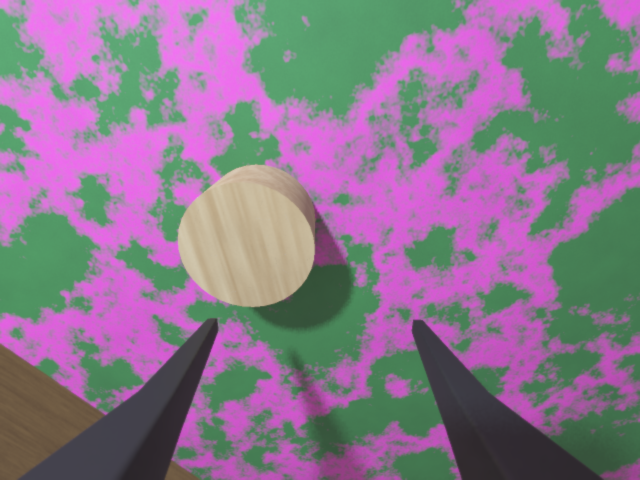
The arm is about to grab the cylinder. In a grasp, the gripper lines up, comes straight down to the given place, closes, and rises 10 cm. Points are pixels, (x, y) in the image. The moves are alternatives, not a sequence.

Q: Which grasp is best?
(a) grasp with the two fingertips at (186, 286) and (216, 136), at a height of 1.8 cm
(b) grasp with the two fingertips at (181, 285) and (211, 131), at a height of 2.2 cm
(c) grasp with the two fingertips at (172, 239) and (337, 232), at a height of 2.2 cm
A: (c)

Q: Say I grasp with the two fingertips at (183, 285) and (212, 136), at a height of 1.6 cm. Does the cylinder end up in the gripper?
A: No

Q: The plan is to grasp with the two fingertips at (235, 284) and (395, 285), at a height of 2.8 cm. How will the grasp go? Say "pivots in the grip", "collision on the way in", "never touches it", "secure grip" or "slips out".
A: collision on the way in

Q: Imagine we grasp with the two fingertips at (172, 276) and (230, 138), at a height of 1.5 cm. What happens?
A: It slips out as the fingers close.

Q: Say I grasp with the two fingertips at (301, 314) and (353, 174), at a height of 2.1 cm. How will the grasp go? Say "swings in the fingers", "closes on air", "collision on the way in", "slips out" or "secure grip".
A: closes on air

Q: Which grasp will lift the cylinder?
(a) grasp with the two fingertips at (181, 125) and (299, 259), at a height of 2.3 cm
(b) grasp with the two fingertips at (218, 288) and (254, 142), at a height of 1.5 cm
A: (b)

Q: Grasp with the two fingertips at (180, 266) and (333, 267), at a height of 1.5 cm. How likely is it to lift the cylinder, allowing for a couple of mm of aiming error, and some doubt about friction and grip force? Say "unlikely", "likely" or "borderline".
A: borderline
